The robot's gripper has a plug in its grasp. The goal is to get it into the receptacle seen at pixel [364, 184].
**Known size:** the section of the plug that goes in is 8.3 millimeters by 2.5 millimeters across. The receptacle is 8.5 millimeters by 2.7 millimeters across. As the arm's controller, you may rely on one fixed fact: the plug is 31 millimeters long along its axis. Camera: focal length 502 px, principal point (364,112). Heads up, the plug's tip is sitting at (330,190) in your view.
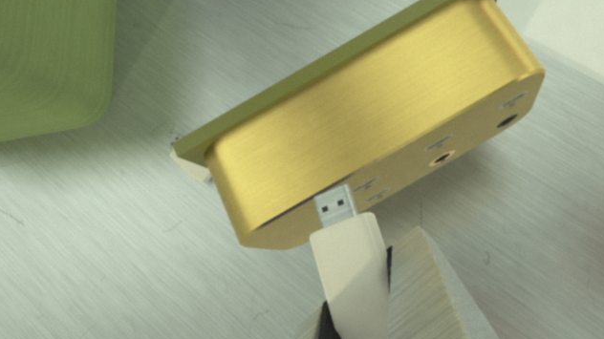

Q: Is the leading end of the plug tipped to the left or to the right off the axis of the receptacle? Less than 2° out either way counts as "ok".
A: right
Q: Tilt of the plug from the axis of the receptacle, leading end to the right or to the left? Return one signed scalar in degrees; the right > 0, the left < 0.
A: +10
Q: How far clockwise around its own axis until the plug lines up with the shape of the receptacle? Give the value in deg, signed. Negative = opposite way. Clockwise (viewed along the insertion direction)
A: +13
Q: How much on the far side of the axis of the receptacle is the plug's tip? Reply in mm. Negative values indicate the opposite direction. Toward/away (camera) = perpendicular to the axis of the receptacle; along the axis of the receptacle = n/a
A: -43
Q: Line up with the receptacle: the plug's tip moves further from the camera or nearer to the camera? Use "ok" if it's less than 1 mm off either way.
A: further
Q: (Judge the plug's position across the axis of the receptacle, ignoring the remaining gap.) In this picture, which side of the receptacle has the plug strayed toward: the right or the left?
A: It has strayed toward the left.
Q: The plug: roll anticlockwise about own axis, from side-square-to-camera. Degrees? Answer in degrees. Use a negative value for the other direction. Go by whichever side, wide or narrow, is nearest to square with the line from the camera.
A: +24
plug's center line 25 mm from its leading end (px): (369,316)
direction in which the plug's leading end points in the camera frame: [-0.31, -0.89, 0.32]
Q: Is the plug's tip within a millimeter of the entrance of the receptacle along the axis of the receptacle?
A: no
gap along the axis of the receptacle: 7 mm
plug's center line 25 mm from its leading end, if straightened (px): (389,306)
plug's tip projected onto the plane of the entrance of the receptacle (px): (315,159)
